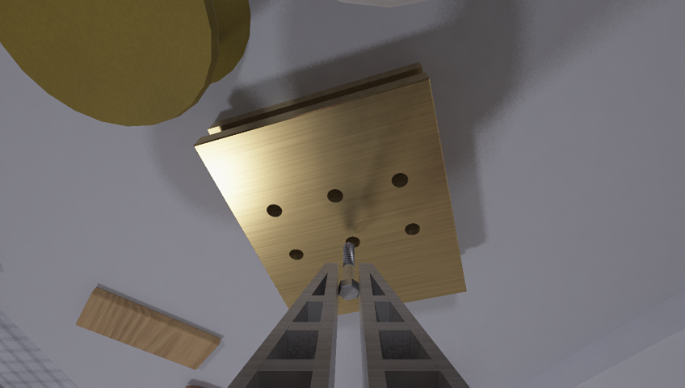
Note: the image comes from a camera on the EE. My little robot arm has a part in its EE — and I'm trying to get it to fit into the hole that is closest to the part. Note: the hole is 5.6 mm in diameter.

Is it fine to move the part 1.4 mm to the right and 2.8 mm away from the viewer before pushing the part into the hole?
Yes. It's already straight, so go ahead.
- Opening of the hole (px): (352, 242)
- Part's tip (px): (348, 246)
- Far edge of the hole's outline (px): (352, 247)
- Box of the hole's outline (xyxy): [345, 236, 360, 247]
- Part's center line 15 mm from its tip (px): (348, 277)
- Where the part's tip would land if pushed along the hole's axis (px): (349, 236)
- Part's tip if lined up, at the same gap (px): (352, 252)
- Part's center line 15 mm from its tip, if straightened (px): (348, 278)
